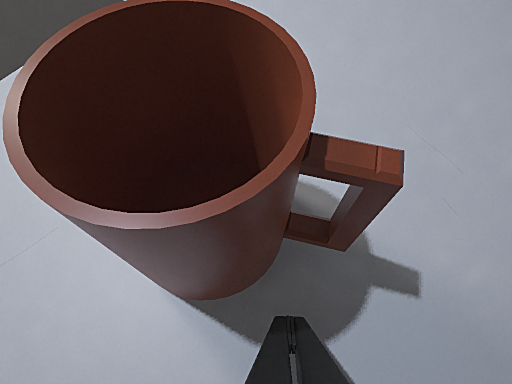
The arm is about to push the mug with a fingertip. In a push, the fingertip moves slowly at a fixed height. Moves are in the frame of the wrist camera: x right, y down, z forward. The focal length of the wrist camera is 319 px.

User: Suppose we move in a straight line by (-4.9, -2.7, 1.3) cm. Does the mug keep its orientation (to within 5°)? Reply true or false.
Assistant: false

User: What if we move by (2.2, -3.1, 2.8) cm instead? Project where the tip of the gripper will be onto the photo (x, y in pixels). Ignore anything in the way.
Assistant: (326, 237)

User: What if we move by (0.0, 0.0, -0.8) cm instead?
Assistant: (291, 328)
